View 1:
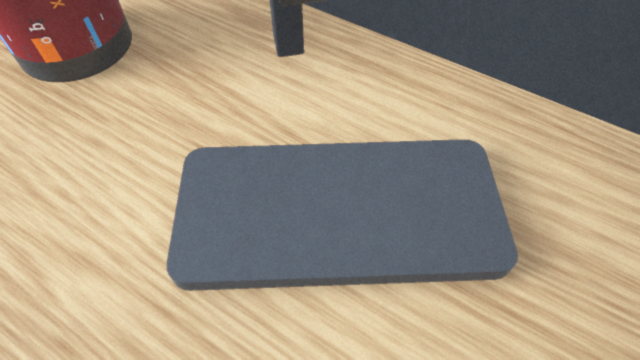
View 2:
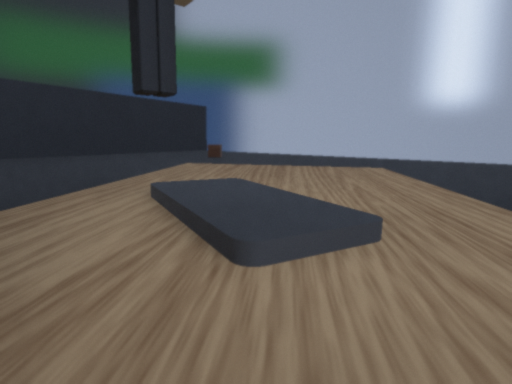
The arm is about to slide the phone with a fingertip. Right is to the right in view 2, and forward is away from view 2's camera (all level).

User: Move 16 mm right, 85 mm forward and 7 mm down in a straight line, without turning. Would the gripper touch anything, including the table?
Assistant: No
